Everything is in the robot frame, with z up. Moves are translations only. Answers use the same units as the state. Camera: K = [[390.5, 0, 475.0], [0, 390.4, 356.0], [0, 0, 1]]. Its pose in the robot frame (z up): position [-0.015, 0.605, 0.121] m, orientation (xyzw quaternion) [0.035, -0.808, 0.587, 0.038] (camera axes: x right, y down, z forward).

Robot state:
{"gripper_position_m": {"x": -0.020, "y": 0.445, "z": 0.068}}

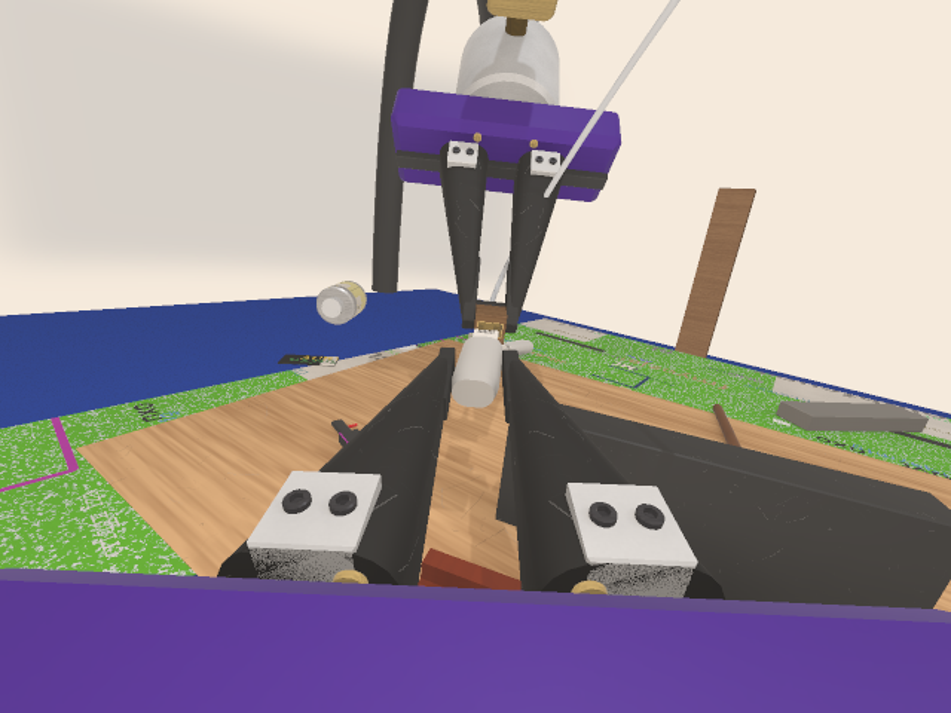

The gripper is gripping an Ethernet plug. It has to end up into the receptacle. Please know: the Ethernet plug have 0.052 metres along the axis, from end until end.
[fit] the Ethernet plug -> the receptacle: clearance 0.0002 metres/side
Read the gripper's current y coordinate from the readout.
0.445
